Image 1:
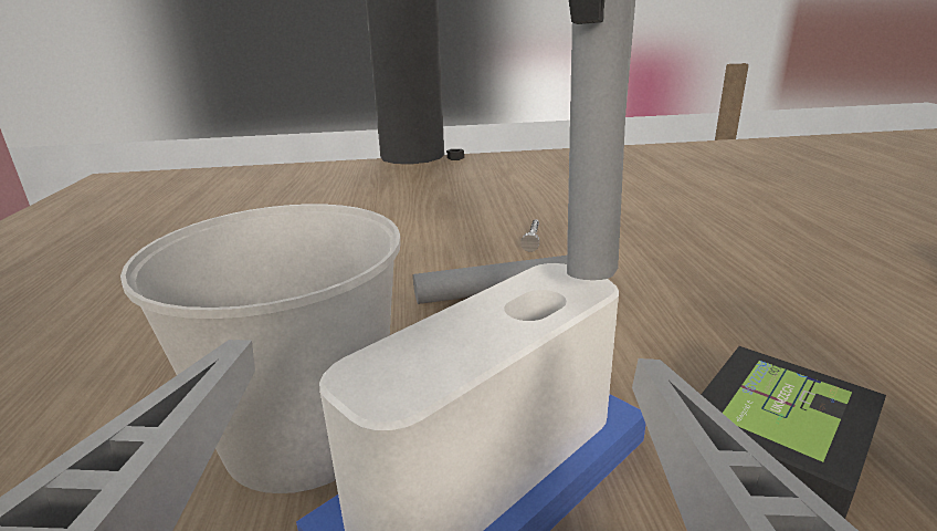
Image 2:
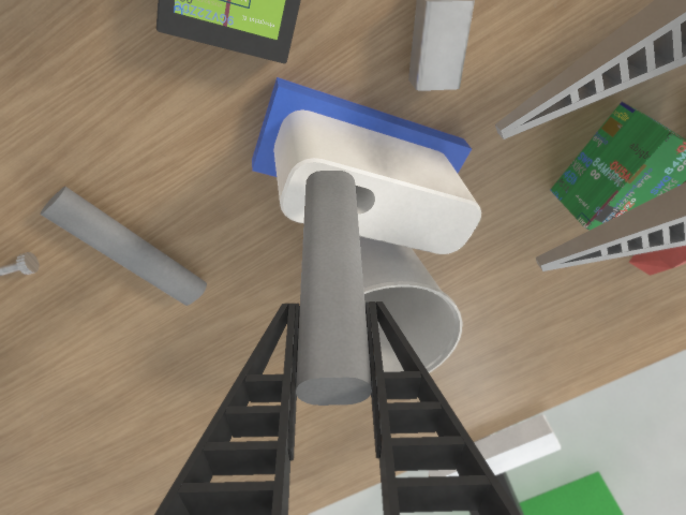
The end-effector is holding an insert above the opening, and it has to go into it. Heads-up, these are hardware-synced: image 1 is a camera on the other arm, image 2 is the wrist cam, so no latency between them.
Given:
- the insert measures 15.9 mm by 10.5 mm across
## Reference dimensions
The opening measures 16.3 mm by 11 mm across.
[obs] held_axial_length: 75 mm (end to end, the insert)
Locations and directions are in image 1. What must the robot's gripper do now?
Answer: Tilt the insert's rear end 8 degrees toward the camera, pivoting on its tip. Roll it 22 degrees clockwise, as seen from its rear end. Move the insert 12.7 mm left and 5.6 mm toward the camera. Then slide it straight in.

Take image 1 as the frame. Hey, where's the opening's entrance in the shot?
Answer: (535, 304)

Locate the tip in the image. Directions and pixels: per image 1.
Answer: (592, 269)

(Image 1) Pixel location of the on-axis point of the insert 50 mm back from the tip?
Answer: (601, 38)

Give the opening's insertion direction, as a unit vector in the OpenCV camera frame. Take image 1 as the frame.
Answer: [0.03, 0.91, 0.42]

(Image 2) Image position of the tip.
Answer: (330, 184)

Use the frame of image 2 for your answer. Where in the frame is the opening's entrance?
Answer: (352, 199)

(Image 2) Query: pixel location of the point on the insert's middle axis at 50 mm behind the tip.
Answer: (332, 301)

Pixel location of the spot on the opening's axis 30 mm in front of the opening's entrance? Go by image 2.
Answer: (370, 253)

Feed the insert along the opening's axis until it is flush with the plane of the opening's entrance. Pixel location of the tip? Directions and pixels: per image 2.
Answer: (327, 173)

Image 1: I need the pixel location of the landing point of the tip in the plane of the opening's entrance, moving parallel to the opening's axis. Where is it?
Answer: (590, 296)
